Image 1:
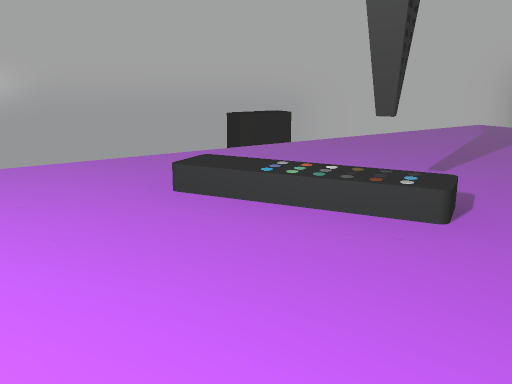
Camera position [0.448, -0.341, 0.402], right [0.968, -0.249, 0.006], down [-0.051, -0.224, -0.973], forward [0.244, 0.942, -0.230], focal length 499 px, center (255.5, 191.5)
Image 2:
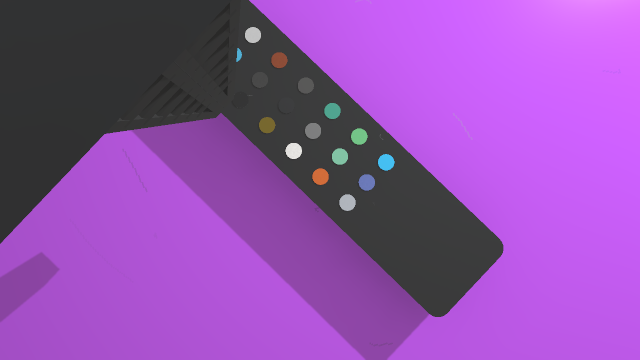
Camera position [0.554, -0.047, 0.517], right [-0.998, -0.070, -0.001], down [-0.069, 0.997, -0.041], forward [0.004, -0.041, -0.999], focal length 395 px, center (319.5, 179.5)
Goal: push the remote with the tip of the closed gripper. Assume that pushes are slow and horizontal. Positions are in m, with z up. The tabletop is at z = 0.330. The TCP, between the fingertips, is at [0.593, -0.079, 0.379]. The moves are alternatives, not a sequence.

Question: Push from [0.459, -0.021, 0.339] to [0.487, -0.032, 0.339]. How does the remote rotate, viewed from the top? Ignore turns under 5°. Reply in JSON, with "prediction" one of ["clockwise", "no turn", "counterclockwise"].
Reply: {"prediction": "no turn"}

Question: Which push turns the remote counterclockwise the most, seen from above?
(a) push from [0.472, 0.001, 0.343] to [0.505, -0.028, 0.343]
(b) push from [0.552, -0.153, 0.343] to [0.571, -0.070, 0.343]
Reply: (b)

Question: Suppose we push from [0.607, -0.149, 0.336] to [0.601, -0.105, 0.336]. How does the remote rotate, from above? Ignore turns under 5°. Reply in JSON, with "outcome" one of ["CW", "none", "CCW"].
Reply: {"outcome": "CCW"}

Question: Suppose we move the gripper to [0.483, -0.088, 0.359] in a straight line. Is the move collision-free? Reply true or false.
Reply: true

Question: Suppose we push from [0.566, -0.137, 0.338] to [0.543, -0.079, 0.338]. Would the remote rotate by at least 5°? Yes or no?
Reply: No

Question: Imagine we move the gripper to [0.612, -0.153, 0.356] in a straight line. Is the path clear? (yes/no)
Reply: yes

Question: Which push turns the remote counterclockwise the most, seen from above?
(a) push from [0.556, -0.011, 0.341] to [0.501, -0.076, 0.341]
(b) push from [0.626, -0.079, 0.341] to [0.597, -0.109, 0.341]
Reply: (a)

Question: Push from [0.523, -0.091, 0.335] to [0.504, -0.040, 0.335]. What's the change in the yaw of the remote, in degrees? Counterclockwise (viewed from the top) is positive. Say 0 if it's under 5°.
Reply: -12

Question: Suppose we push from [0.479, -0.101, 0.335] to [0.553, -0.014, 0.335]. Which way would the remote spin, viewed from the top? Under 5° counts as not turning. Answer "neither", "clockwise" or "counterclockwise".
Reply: clockwise

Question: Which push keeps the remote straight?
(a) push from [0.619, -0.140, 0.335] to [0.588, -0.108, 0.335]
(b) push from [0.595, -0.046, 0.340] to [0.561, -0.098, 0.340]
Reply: (a)

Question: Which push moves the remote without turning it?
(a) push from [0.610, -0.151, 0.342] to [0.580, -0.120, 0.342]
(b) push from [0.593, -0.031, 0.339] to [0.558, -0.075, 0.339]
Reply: (a)

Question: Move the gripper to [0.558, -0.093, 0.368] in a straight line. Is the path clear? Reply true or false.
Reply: true

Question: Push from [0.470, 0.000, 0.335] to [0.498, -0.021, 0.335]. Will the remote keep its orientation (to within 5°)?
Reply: Yes.

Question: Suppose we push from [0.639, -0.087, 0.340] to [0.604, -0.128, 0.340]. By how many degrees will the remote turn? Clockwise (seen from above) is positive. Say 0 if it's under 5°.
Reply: 20
